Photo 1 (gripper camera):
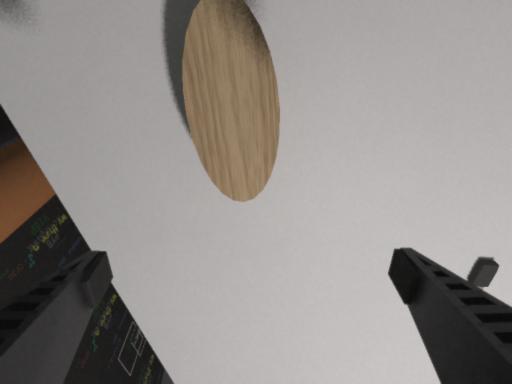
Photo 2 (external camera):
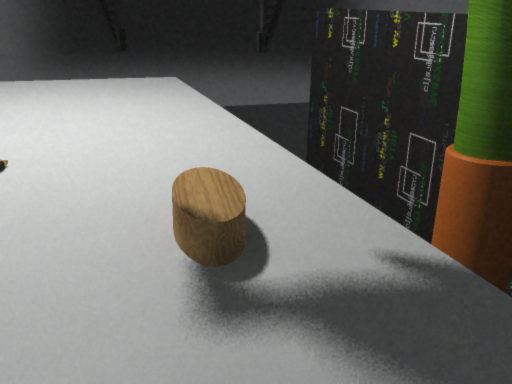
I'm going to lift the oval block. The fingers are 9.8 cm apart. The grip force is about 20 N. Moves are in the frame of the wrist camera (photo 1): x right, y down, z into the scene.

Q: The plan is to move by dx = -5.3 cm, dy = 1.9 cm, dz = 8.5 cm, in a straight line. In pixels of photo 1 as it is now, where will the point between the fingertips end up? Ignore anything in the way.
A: [166, 263]

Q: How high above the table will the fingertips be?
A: 6.7 cm

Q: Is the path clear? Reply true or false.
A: true
